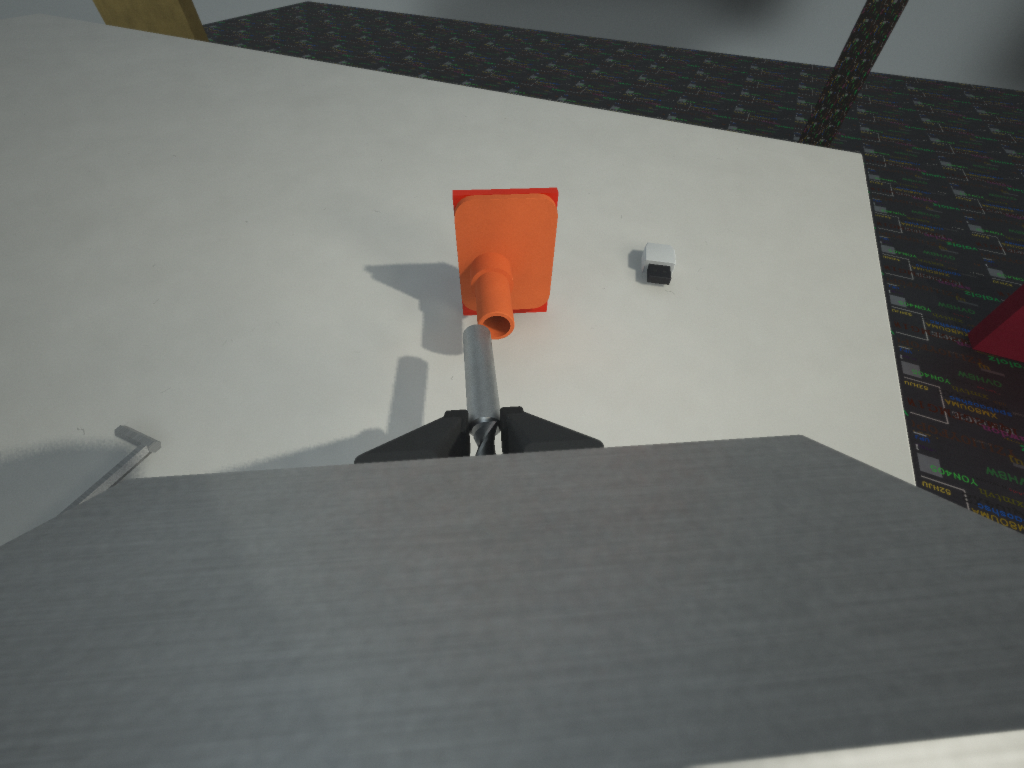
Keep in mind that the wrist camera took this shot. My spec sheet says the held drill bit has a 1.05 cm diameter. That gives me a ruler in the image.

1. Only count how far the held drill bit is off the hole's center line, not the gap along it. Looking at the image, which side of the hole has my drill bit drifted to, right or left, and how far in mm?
Left, 8 mm

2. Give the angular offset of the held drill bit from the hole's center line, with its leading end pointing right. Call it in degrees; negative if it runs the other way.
-1

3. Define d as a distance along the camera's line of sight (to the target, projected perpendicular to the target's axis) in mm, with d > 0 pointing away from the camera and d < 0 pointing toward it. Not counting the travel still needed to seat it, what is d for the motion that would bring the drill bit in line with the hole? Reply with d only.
6

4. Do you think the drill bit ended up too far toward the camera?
Yes

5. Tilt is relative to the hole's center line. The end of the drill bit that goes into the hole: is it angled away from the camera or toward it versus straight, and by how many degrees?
Away from the camera, 4°

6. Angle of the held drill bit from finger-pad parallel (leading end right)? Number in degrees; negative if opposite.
-2
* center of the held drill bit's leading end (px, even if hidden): (476, 333)
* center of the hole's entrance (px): (496, 326)
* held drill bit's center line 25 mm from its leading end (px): (480, 380)
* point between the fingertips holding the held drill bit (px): (485, 429)
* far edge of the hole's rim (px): (496, 337)
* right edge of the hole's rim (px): (510, 325)
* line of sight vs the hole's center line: 42°
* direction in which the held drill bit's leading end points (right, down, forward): [-0.11, -0.71, 0.69]
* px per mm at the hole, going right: 2.5
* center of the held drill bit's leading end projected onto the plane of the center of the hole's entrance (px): (475, 316)
